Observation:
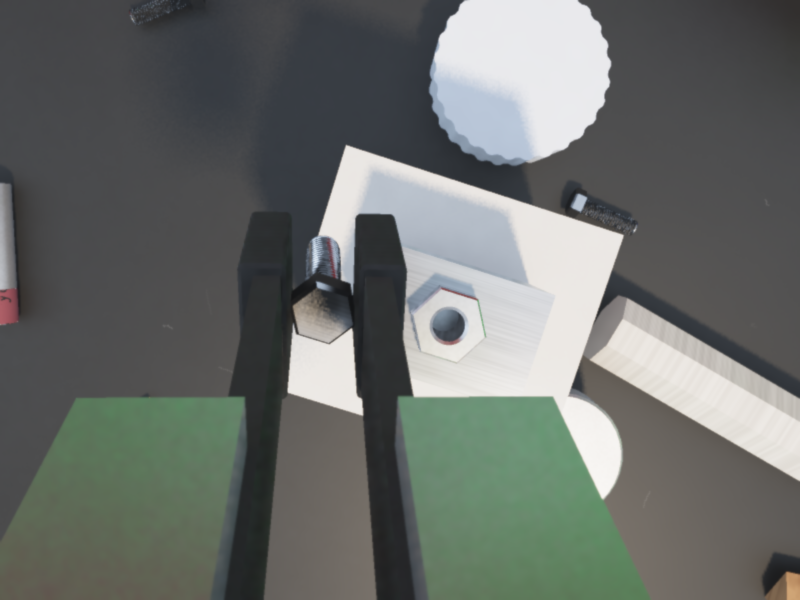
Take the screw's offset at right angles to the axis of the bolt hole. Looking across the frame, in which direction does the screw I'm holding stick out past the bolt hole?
To the left.

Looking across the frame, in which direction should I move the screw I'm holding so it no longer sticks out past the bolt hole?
To the right.

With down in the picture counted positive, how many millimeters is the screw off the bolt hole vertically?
-15.4 mm

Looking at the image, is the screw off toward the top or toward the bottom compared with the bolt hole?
It's off toward the top of the image.

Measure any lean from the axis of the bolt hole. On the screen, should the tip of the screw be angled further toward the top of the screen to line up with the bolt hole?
No

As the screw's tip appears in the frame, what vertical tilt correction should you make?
Tip tilted down

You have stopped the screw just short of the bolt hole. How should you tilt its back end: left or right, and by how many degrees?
Left, 4°

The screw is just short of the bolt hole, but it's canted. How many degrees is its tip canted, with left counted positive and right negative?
+4°
